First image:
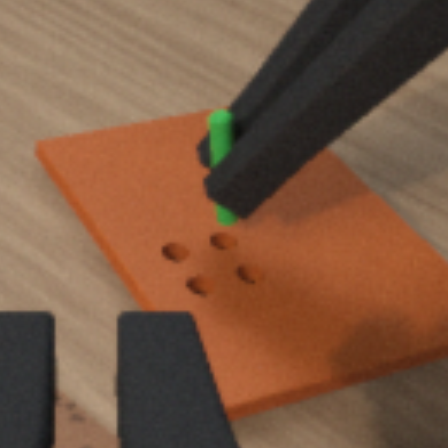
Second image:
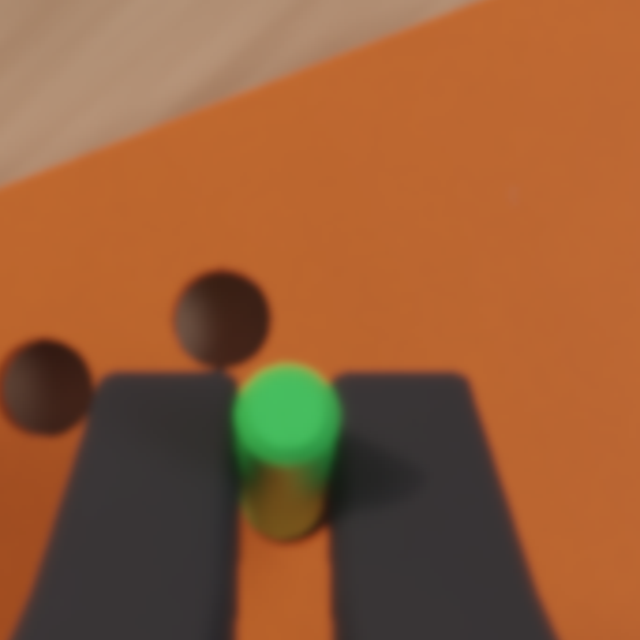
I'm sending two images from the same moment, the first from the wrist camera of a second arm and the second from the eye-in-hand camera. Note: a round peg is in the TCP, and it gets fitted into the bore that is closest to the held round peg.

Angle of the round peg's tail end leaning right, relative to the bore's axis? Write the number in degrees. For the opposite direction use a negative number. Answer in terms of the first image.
-12

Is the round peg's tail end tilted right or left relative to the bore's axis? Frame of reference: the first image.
left

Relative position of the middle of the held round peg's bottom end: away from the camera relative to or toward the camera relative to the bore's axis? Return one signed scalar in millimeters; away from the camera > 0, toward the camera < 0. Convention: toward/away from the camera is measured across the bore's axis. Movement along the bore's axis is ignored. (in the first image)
-1
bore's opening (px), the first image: (223, 241)
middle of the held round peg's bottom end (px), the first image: (227, 221)
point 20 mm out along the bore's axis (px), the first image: (235, 179)
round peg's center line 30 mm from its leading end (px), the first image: (220, 122)
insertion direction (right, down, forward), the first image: [-0.06, 0.71, 0.71]
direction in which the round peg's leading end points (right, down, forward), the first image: [0.15, 0.70, 0.70]
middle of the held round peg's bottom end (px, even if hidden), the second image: (281, 501)
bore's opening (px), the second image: (290, 496)
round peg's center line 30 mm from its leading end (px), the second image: (287, 420)
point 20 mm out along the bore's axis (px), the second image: (291, 513)
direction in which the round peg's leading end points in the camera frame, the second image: [-0.01, 0.16, 0.99]
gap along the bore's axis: 7 mm
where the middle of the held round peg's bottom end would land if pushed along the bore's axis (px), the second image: (281, 496)
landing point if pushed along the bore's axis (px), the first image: (223, 242)

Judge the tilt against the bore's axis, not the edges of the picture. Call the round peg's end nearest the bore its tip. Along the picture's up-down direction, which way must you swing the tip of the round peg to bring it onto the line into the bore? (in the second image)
Upward
